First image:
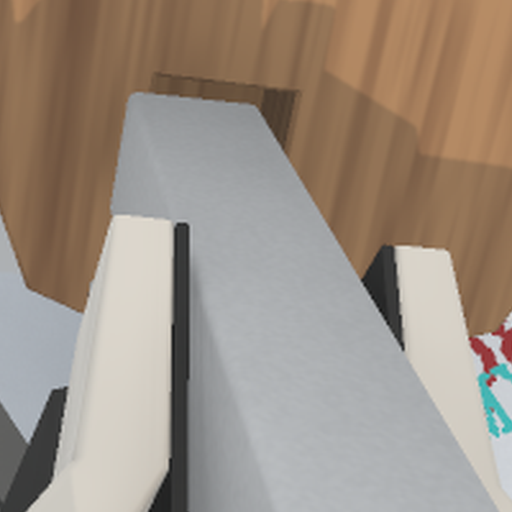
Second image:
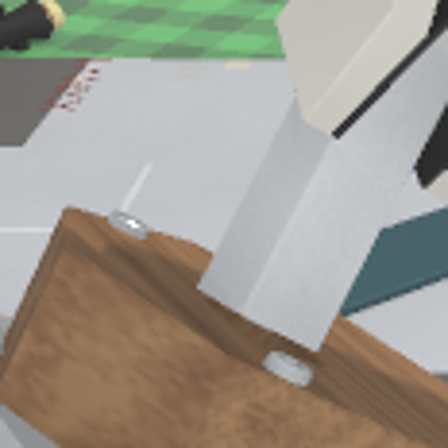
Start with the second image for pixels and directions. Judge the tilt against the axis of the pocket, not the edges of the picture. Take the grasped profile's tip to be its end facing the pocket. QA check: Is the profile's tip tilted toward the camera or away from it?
The tip is tilted 8° toward the camera.
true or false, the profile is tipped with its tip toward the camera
true
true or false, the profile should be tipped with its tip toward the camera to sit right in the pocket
false
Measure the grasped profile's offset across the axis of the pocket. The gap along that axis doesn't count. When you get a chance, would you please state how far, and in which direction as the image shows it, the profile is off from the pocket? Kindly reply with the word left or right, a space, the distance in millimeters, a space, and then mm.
left 2.2 mm
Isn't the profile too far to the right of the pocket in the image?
No
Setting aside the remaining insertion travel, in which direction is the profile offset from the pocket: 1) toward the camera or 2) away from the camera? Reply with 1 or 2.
1
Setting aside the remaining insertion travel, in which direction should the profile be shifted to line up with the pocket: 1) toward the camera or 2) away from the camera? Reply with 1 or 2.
2
